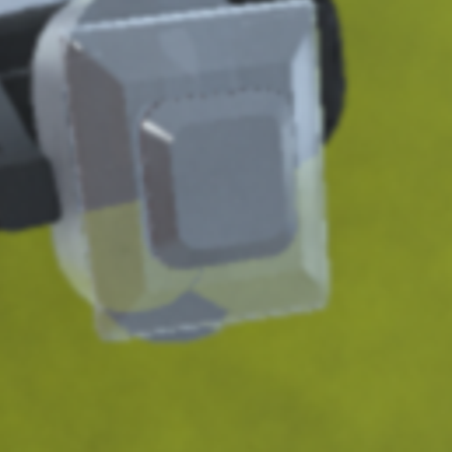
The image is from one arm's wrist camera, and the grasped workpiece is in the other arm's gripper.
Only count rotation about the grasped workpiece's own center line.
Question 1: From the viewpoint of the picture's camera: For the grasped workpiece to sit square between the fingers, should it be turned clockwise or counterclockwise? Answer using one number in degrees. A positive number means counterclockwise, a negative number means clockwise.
+5
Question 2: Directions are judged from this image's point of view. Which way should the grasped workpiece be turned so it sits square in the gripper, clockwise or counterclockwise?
Counterclockwise
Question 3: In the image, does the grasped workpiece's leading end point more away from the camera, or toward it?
Toward
